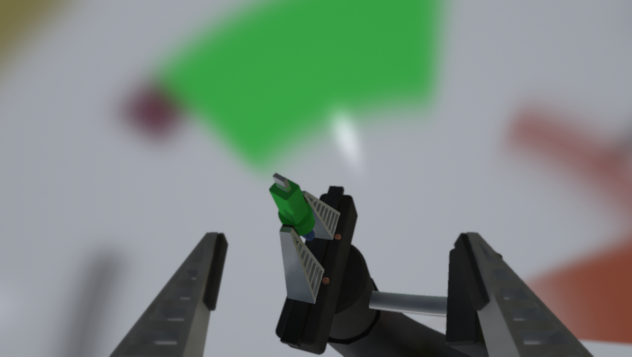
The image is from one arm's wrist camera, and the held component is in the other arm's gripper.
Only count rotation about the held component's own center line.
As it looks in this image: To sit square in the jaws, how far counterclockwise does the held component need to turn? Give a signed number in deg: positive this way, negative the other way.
23
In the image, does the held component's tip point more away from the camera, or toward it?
toward
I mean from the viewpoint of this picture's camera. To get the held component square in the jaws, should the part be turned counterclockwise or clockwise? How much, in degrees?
23° counterclockwise
